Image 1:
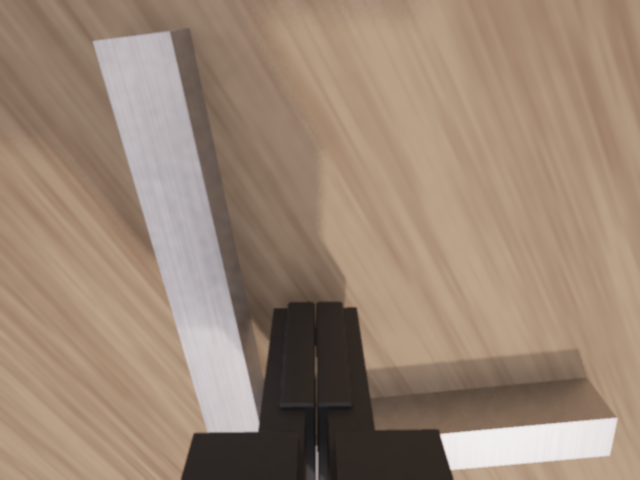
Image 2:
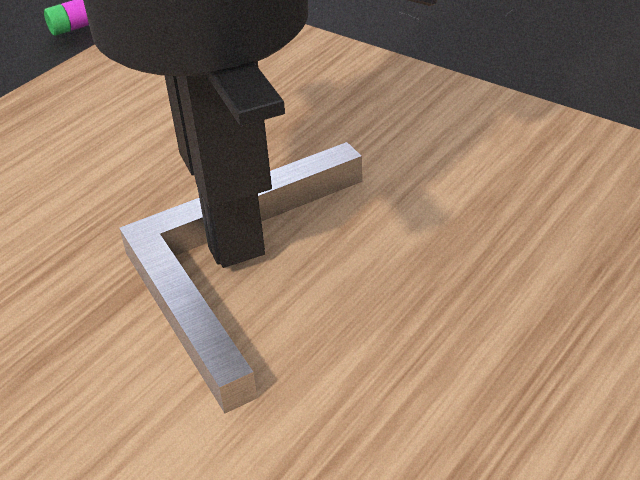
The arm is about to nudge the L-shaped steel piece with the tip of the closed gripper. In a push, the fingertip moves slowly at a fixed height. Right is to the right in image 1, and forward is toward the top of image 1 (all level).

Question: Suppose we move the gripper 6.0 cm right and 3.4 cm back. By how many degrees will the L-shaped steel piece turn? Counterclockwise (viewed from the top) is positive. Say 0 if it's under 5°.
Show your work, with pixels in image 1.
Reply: The push goes from [315, 337] to [509, 425].
In image 1, it goes mostly right.
The center of mass is at [317, 360]. Projected to the push's height, it's at [317, 355].
The push's line passes above the center of mass.
Pushing right, above the center of mass, turns it clockwise.
Answer: -11
